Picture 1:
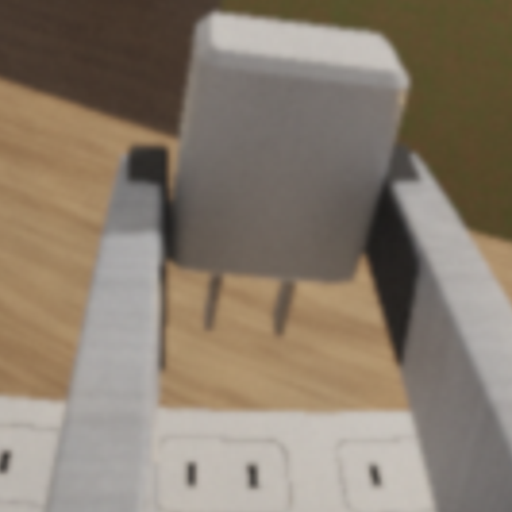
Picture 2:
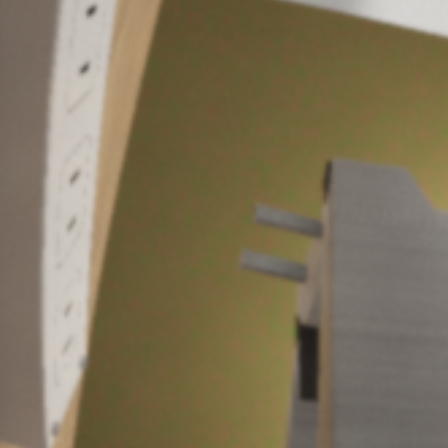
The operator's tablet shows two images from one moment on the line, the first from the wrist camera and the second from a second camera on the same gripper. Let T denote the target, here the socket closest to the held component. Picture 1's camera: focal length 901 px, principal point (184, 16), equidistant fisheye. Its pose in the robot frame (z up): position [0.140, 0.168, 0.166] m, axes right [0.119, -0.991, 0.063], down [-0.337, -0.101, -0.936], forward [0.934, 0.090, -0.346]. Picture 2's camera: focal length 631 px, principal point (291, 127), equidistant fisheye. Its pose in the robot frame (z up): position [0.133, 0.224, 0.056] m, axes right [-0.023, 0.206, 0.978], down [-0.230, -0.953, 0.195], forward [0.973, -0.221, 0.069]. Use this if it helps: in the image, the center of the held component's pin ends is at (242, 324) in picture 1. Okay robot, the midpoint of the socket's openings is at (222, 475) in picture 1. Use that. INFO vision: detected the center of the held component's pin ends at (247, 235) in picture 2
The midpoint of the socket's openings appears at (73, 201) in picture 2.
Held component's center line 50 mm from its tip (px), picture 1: (296, 74)
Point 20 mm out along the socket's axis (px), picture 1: (231, 410)
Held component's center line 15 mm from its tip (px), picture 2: (309, 251)
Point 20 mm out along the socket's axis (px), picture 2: (155, 219)
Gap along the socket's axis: 41.6 mm
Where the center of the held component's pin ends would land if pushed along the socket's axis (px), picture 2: (74, 199)
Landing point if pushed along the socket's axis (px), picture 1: (222, 473)

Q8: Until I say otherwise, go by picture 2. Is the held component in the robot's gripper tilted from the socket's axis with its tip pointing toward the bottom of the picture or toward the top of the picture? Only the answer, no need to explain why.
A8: Up

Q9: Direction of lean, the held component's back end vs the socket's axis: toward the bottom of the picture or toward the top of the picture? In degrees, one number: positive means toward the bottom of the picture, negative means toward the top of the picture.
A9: 4

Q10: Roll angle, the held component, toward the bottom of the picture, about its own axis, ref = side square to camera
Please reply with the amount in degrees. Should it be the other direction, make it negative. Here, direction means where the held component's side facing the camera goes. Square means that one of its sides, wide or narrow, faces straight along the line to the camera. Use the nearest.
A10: 30

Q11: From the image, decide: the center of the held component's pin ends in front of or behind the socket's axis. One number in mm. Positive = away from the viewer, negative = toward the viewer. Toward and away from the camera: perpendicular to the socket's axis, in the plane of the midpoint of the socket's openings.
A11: 0.6

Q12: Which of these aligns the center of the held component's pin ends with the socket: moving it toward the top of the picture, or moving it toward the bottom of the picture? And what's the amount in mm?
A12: Down, 0.3 mm

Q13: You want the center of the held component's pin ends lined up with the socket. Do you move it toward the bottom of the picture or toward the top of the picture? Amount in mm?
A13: Down, 0.3 mm
